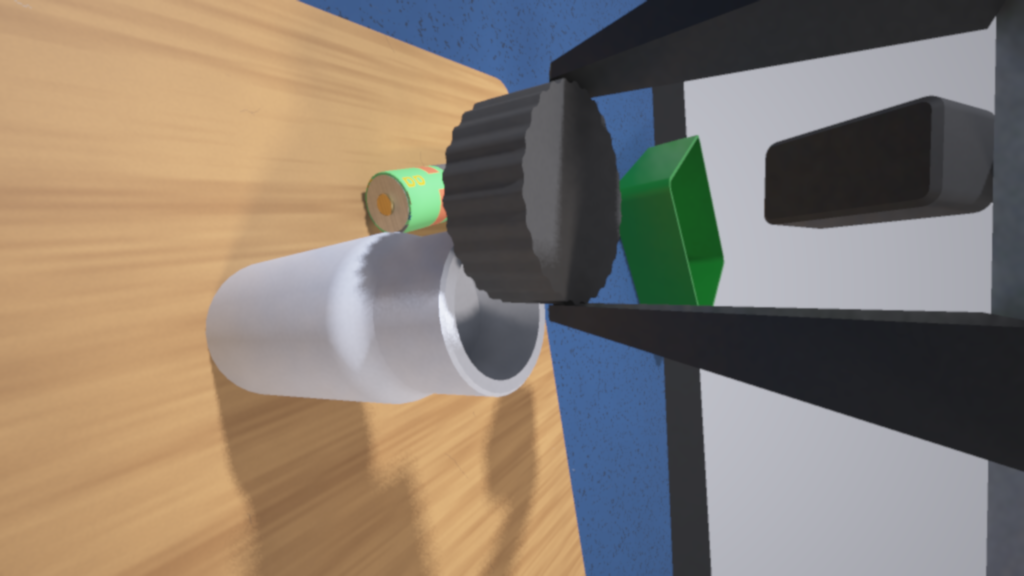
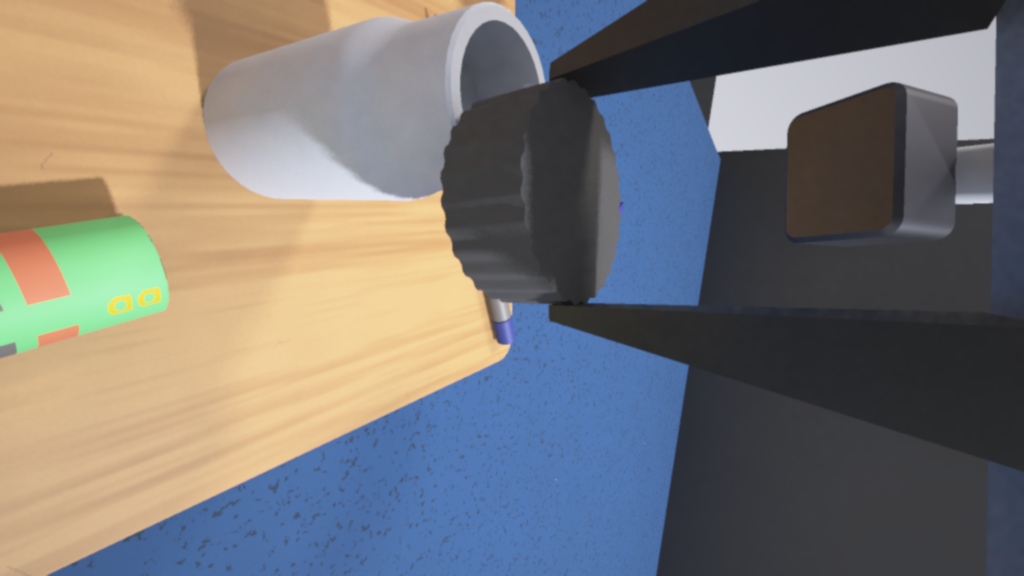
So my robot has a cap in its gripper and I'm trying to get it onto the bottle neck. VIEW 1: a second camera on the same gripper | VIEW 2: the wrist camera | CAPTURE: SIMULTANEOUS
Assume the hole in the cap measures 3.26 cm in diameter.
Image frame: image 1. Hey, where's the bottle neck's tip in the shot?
(502, 308)
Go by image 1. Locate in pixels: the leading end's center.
(509, 203)
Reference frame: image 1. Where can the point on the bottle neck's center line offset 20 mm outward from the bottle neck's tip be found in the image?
(602, 300)
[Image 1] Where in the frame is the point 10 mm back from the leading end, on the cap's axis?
(557, 198)
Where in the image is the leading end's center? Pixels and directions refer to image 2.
(508, 203)
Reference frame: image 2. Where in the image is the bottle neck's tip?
(506, 100)
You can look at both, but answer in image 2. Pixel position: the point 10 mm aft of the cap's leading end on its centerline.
(556, 198)
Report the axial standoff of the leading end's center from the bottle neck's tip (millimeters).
3
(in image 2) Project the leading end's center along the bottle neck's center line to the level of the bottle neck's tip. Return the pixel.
(494, 203)
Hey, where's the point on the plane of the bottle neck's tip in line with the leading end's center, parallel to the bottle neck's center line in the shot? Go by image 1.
(496, 206)
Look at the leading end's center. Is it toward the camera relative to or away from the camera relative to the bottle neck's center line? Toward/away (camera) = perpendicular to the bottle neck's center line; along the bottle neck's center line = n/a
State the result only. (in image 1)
away
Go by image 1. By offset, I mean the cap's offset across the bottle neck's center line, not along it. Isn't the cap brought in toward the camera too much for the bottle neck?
No
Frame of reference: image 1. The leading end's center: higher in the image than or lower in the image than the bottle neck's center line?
higher
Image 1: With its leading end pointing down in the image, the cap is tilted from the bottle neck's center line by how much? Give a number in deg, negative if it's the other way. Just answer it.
-6
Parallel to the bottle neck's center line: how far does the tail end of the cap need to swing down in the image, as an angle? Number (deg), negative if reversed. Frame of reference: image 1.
-6
